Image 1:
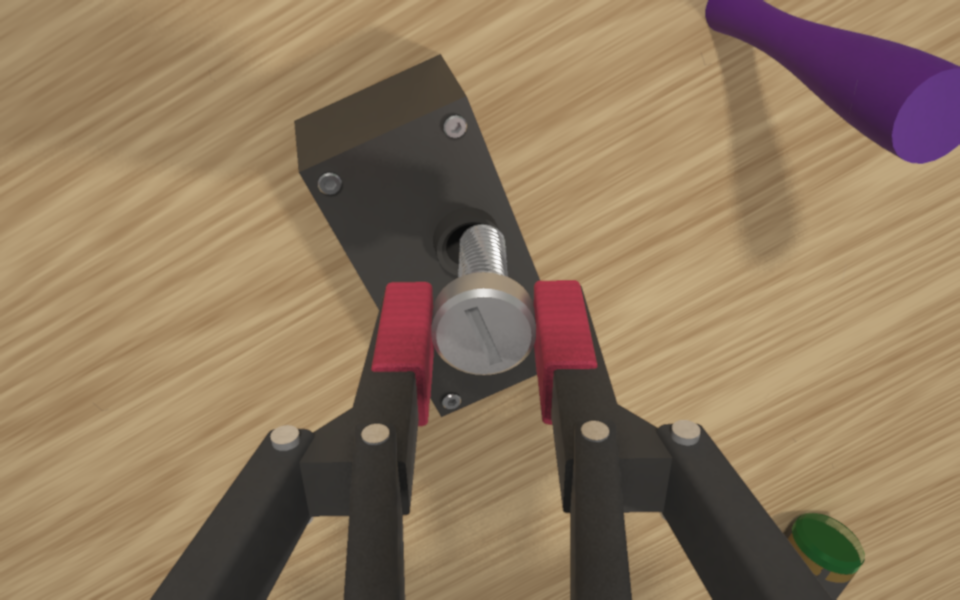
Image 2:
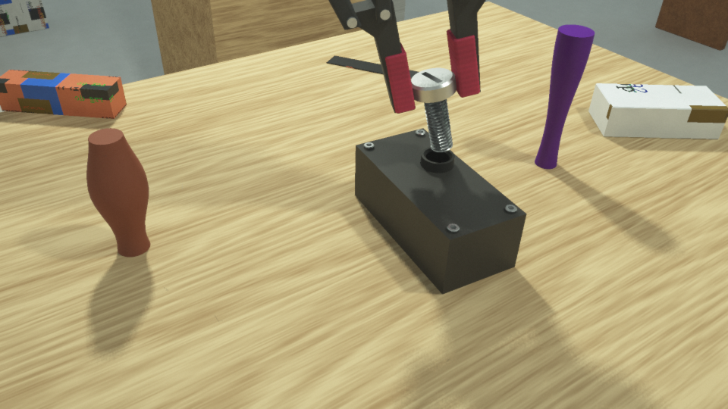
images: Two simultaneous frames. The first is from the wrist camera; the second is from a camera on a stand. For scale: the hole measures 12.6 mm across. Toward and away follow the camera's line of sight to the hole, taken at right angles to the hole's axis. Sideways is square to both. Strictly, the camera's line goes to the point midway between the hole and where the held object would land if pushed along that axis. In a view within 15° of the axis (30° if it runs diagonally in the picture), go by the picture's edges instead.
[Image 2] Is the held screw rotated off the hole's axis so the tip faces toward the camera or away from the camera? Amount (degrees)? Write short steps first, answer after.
Tip at [442, 146]
30 mm back along its center line: [434, 96]
If it were straight, that would be at [447, 95]
The difference has a component of 1.1 px toward the camera
At about 0.89 px/mm, that's 1.1 / 0.89 = 1.2 mm
Its back end leans asin(1.2 / 30) = 2° that way, so its tip points away from the camera
So: Away, 2°

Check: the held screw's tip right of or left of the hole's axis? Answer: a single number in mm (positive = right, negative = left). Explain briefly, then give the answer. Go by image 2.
Tip at [442, 146], hole at [437, 154]
Gap along the axis ≈ 3.2 mm
Pushed straight in, it lands at [441, 152]
Its miss has a component of 3.2 px right
Scale that way ≈ 1.89 px/mm
Offset = 3.2 / 1.89 = 1.7 mm
So: +1.7

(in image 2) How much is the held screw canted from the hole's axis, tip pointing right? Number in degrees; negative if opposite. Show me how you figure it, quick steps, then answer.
Tip at [442, 146]
30 mm back along its center line: [434, 96]
If it were straight, that would be at [447, 95]
The difference has a component of 13.0 px left
At about 2.0 px/mm, that's 13.0 / 2.0 = 6.5 mm
Its back end leans asin(6.5 / 30) = 13° that way, so its tip points right
So: +13
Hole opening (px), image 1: [470, 247]
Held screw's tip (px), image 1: [482, 243]
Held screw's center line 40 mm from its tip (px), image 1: [483, 334]
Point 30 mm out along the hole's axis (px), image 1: [497, 312]
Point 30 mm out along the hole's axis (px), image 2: [443, 104]
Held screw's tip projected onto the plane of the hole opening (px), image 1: [479, 237]
